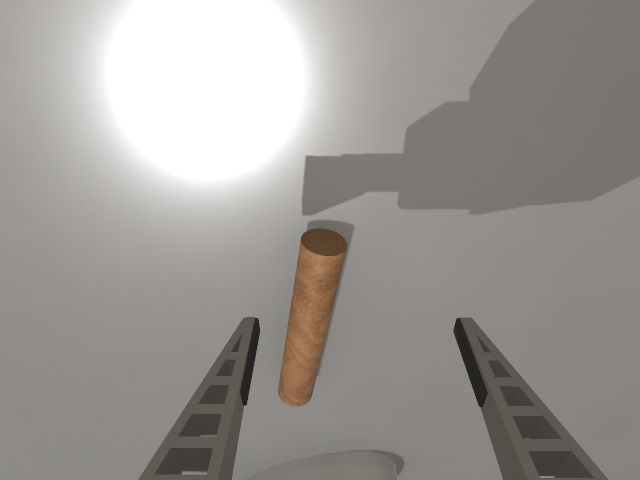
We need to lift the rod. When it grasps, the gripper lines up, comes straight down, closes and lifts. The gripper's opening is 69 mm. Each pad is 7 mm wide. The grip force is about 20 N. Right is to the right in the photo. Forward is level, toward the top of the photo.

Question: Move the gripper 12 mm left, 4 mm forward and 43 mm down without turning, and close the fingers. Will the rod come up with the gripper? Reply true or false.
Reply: false
